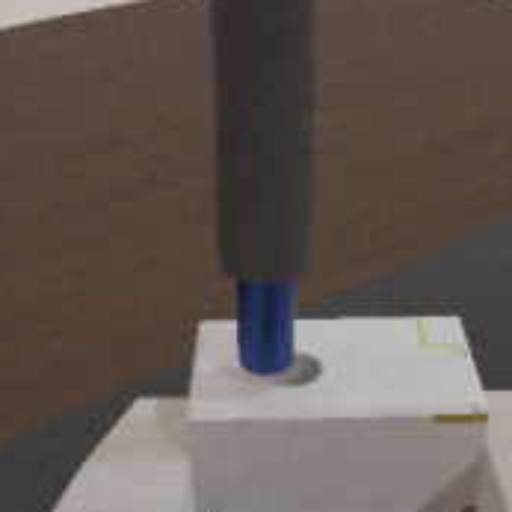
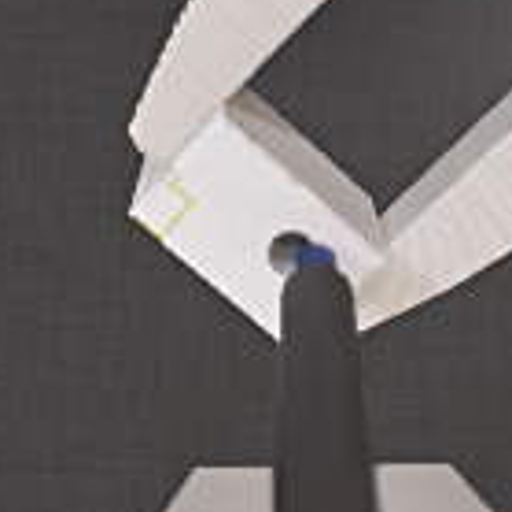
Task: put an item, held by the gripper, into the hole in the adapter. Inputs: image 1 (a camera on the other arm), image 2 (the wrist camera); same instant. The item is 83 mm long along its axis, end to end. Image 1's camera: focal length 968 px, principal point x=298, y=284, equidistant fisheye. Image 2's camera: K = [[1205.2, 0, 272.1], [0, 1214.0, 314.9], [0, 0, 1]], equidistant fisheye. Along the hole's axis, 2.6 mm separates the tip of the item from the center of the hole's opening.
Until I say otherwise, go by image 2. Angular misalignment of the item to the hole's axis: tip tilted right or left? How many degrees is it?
Right, 2°
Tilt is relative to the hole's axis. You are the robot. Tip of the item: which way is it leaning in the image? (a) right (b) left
a
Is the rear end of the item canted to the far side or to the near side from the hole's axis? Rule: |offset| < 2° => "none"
none
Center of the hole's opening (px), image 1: x=290, y=368
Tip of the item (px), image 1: x=266, y=361
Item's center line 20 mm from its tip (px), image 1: x=264, y=207
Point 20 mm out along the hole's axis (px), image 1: x=288, y=221
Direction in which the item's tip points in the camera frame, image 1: [-0.01, 0.89, 0.45]
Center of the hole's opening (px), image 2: x=291, y=254
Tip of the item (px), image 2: x=316, y=262
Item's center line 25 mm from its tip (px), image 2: x=318, y=333
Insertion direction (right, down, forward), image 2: [-0.01, -0.42, 0.91]
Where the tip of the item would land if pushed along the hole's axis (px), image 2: x=315, y=256
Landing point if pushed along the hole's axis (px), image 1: x=266, y=379
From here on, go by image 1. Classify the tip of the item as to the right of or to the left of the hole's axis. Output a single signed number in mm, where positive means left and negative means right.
3.0
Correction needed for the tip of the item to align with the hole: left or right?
Right
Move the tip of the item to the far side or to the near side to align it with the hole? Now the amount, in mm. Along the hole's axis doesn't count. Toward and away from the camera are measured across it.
Far side, 2.3 mm
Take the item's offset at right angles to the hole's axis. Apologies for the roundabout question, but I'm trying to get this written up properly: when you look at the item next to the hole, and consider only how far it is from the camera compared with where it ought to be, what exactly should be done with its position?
Move it farther from the camera
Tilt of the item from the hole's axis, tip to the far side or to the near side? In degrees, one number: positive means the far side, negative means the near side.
-1
